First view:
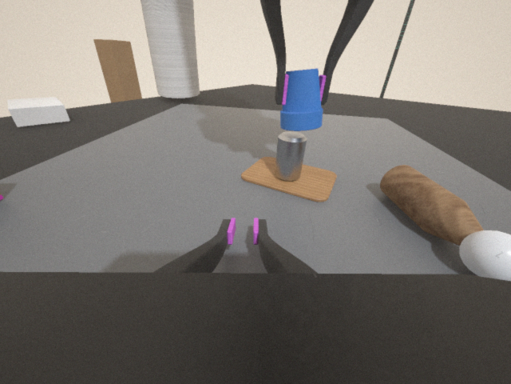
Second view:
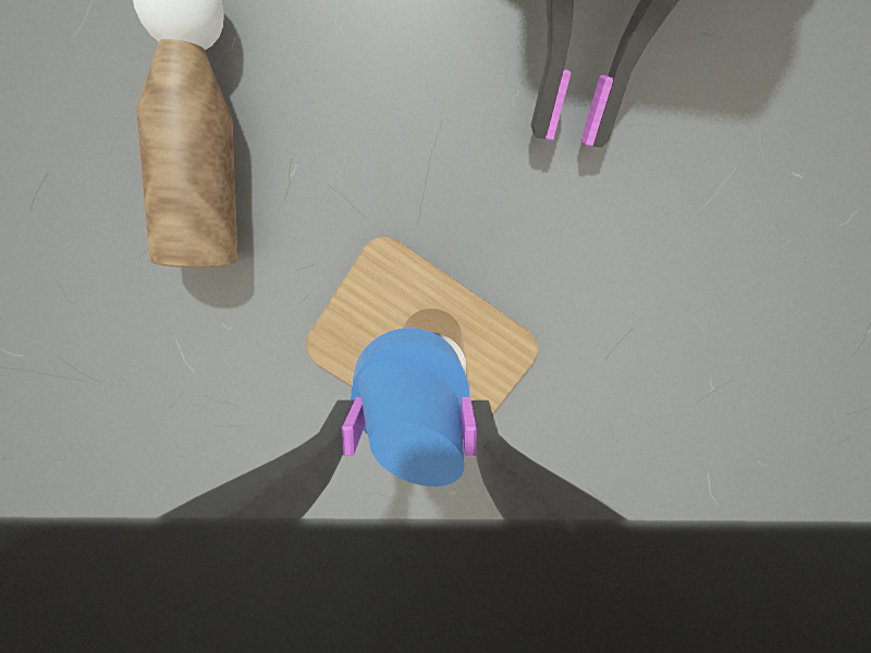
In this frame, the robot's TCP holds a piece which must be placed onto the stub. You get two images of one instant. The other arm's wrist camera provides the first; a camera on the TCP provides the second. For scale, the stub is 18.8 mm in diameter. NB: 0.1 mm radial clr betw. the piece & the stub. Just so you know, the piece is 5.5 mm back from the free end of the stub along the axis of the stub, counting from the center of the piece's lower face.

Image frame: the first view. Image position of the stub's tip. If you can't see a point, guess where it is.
x=292, y=134
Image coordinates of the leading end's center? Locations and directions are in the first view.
x=300, y=126
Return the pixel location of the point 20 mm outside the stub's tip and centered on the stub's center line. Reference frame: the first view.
x=297, y=101
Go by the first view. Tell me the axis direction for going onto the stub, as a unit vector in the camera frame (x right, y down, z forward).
[-0.04, 0.85, 0.52]
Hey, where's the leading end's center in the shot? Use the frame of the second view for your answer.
x=408, y=379
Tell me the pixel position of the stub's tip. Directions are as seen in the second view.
x=428, y=370
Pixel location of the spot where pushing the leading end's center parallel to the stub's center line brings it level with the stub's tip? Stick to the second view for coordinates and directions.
x=410, y=371
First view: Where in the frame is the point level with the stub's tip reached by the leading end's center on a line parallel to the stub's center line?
x=299, y=134
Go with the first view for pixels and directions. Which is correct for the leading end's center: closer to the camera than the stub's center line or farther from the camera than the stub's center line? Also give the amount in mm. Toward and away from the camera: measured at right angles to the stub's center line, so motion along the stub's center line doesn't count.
farther, 2 mm
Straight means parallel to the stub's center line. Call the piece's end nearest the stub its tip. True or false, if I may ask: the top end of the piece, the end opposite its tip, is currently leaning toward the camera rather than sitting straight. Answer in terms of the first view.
False
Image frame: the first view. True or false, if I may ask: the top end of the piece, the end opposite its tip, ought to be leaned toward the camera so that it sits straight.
True
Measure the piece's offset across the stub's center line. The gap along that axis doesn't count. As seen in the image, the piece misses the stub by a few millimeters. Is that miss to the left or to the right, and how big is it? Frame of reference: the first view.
To the right, 4 mm
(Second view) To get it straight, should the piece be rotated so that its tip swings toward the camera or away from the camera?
Away from the camera
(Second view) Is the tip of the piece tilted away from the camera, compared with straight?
No
